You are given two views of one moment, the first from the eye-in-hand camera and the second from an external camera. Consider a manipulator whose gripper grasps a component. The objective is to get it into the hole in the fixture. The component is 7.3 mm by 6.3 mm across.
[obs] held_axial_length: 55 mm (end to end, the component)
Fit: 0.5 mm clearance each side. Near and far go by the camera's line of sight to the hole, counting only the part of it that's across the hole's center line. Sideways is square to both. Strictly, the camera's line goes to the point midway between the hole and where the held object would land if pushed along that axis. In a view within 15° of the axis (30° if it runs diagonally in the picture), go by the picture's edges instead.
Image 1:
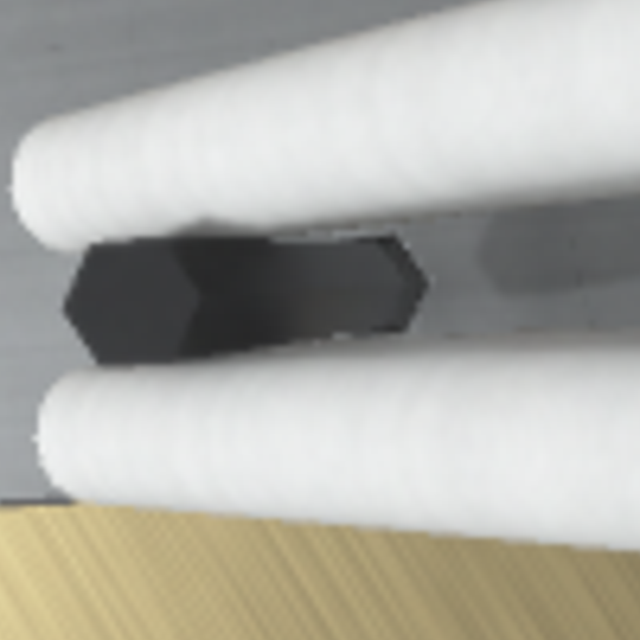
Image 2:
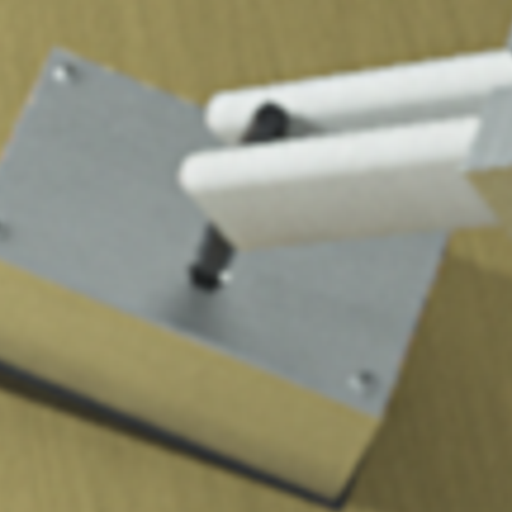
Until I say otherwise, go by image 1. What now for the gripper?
It's lined up and straight, so guide it straight in.
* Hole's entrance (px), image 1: (374, 286)
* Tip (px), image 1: (356, 287)
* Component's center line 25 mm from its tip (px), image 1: (274, 292)
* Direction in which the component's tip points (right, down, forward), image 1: [0.38, -0.13, 0.92]
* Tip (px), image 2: (212, 260)
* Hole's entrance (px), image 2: (207, 274)
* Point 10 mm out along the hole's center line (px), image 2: (217, 250)
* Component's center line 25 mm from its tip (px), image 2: (238, 196)
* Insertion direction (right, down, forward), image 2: [-0.09, 0.47, 0.88]
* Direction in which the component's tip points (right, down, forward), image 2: [-0.09, 0.47, 0.88]
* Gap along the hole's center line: 5.6 mm
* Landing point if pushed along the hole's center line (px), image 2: (206, 274)
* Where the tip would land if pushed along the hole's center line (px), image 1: (372, 286)
